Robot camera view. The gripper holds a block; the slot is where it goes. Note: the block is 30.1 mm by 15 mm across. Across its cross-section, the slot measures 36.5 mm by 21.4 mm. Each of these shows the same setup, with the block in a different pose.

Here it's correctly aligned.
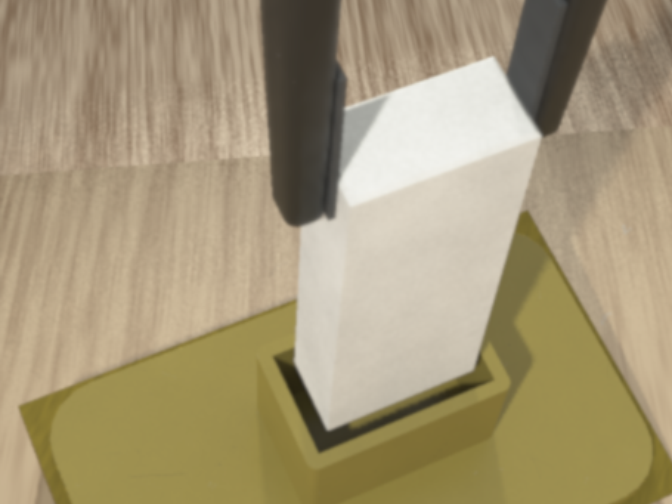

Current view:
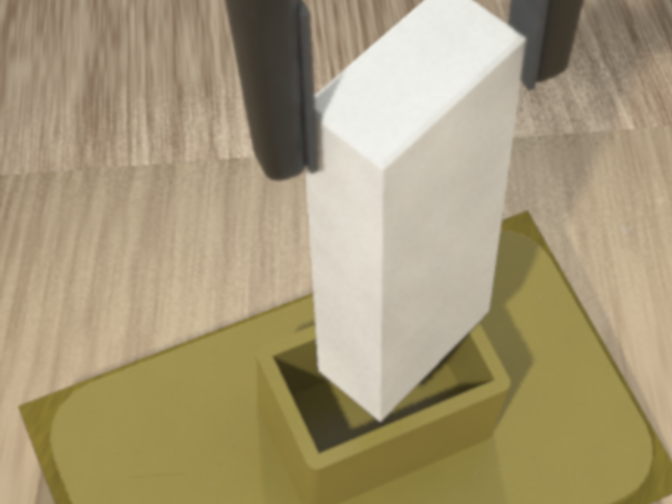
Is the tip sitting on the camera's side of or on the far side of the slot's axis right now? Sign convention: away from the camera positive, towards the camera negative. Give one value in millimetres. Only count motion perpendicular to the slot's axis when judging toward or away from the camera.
1.8
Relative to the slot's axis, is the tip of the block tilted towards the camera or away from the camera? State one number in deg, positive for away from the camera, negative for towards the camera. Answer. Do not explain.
-1
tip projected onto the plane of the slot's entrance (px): (401, 362)
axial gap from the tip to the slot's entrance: 8.9 mm

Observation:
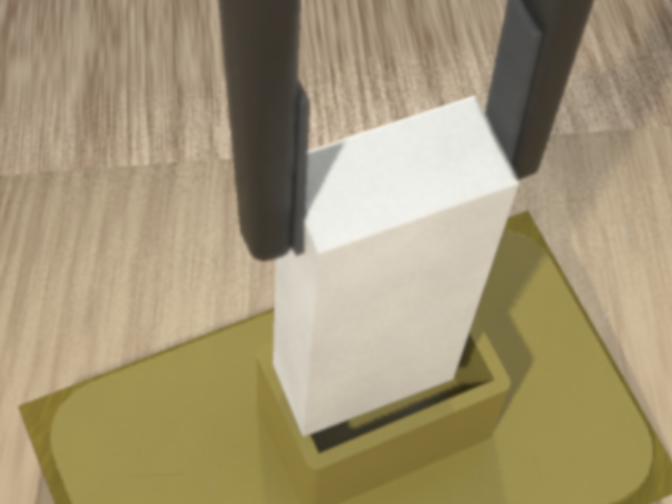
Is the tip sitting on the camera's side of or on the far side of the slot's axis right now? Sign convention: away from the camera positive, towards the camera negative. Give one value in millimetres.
-2.1
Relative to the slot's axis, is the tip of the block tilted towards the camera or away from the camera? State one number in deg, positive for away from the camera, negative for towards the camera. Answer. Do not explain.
4
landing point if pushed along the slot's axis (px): (362, 375)
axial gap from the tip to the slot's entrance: 1.0 mm

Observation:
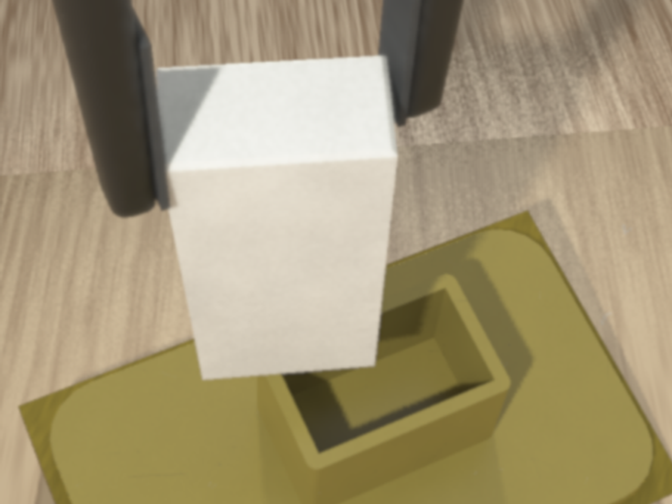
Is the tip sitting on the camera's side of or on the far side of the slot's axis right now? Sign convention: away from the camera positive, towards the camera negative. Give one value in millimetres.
-2.2
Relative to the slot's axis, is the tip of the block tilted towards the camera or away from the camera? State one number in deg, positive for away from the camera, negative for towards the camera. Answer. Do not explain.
5
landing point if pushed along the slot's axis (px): (285, 369)
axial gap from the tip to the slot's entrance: 15.4 mm

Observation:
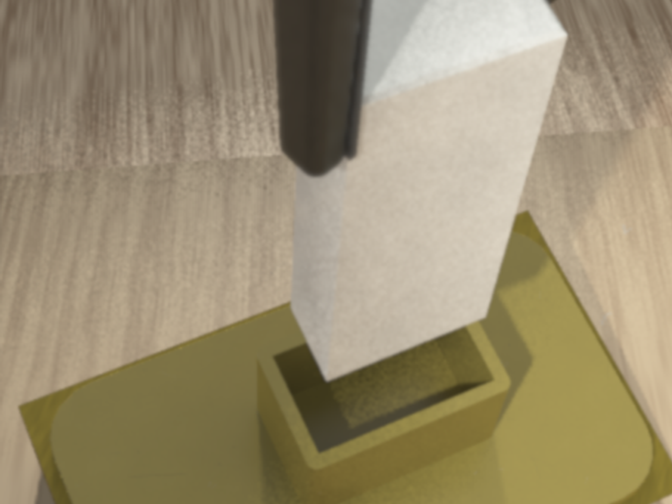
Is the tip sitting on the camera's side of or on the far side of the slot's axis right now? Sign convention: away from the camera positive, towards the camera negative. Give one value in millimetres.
-2.2
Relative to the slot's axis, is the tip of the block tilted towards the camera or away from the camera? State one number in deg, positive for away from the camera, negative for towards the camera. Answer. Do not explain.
0
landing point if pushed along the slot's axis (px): (378, 377)
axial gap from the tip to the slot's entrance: 27.3 mm

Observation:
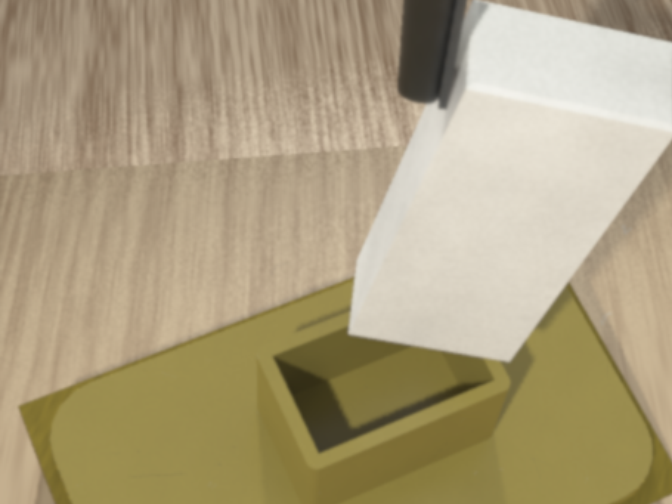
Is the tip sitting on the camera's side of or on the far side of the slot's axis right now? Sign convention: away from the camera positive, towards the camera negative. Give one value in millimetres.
6.9
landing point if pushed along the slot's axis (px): (425, 342)
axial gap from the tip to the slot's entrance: 12.9 mm

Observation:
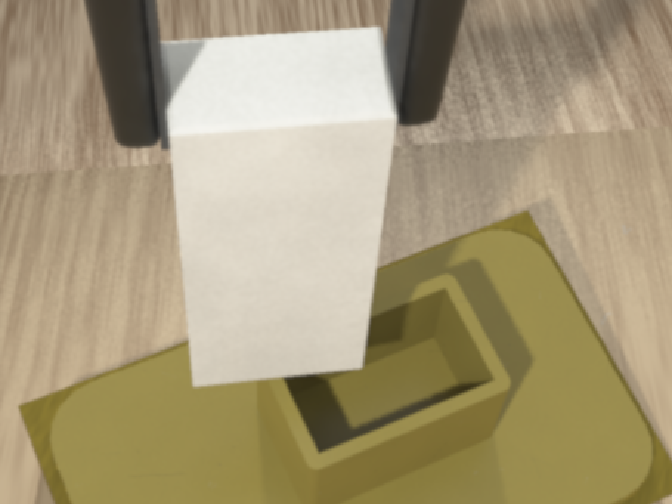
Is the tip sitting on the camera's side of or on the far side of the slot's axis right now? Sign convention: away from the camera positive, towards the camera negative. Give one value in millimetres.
-1.5
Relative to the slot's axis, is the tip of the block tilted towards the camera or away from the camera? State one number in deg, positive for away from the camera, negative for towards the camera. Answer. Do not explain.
0
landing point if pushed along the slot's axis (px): (273, 365)
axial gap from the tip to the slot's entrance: 10.8 mm

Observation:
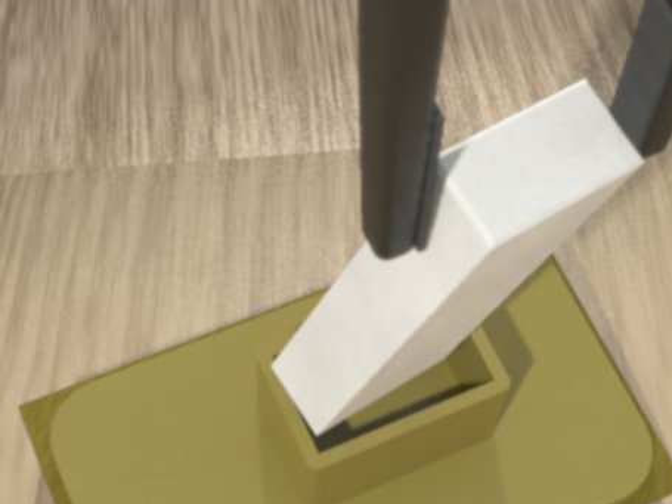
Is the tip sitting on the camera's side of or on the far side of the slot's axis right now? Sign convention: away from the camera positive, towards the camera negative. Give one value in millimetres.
-2.7
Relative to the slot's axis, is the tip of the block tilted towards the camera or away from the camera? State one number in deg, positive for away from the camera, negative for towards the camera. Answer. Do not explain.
1
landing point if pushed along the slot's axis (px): (356, 377)
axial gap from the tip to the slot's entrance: 6.1 mm
